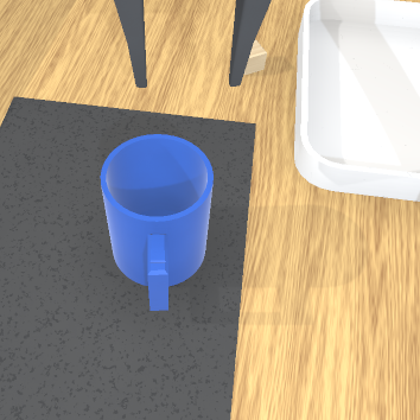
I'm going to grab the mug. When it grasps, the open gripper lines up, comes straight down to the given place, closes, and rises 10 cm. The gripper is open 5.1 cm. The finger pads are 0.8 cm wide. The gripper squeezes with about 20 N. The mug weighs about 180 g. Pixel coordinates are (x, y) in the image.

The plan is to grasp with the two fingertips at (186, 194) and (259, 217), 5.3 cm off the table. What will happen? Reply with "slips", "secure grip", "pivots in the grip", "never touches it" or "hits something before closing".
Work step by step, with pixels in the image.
Way in: clear.
The fingers overlap it by 2.9 cm from their tips.
Width at the pads: 0.5 cm
Once gripped, the pads press on it head-on.
Weight: about 180 g
Center of mass: (158, 226), 3.4 cm horizontally from the middle of where it's gripped
The pads can hold that.
Answer: secure grip
